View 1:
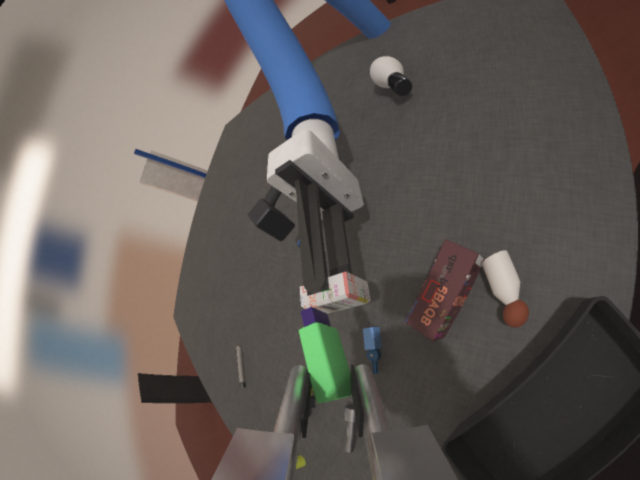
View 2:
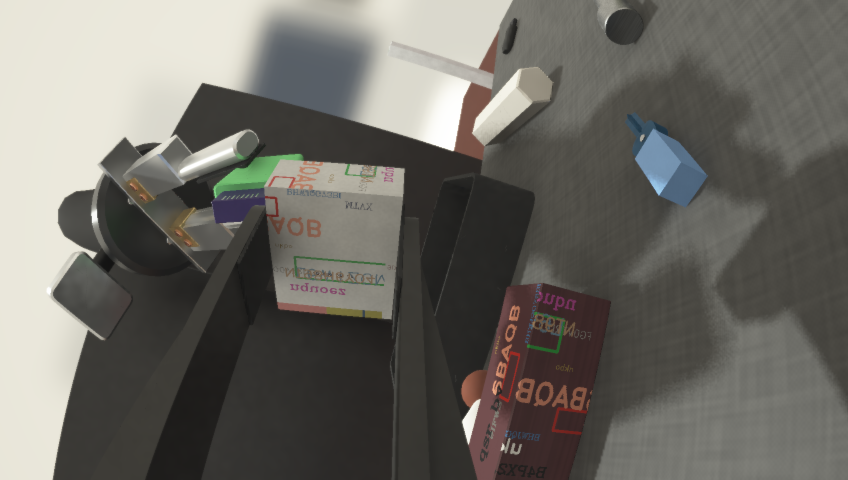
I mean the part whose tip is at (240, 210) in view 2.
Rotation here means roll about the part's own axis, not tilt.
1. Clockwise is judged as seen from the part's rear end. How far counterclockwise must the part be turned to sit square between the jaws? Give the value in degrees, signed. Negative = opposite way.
-28.6
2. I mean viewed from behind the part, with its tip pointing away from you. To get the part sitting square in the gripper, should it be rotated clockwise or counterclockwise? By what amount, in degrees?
clockwise, 28.6°
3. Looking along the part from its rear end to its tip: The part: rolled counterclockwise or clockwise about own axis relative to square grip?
counterclockwise
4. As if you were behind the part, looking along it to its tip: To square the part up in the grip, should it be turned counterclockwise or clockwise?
clockwise
